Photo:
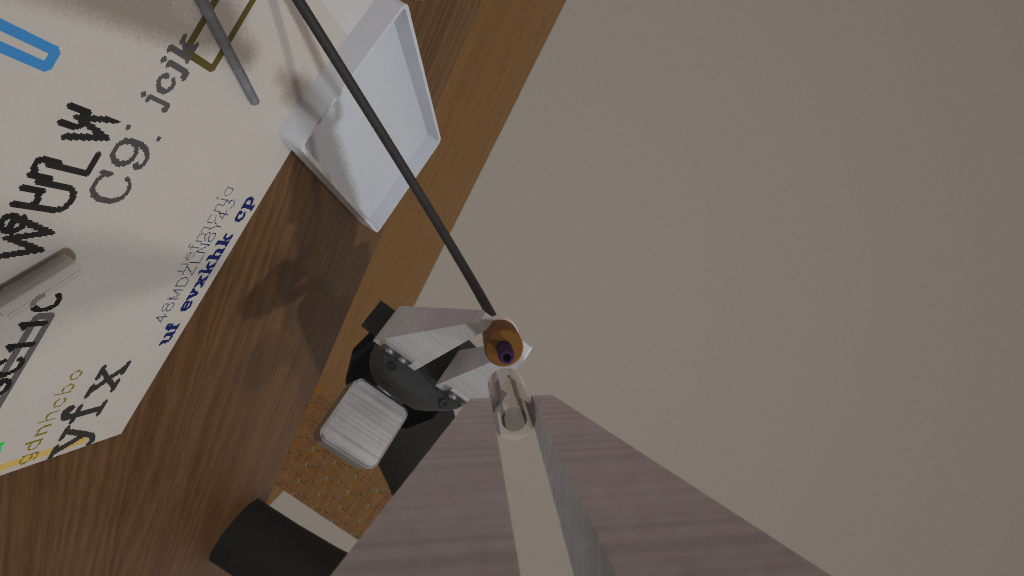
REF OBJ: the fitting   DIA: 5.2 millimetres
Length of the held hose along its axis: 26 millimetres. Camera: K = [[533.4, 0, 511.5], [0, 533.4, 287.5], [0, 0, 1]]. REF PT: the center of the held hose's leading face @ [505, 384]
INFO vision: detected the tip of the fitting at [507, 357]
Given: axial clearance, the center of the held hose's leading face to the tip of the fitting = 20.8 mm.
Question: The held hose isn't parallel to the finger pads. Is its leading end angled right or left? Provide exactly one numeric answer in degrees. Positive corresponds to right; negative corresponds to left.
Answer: 0

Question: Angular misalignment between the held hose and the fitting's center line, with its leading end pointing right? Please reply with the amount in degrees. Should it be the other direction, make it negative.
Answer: 0

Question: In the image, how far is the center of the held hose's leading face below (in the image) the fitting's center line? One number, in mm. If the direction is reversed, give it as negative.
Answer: +2

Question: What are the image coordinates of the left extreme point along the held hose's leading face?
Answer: [487, 385]

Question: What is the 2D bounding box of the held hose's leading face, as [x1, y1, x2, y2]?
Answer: [487, 367, 523, 402]

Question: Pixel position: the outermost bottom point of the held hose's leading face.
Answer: [505, 402]

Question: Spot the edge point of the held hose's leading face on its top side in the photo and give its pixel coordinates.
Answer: [505, 367]

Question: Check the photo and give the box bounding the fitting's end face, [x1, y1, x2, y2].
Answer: [500, 351, 513, 364]

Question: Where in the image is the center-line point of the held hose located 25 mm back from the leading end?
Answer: [513, 417]

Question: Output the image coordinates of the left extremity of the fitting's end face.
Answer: [500, 357]

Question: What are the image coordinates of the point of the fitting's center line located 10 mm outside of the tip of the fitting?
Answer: [509, 365]

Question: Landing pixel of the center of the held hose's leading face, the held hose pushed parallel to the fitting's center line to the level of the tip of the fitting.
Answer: [500, 365]

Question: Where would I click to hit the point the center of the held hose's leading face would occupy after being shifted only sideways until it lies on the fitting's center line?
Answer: [512, 376]
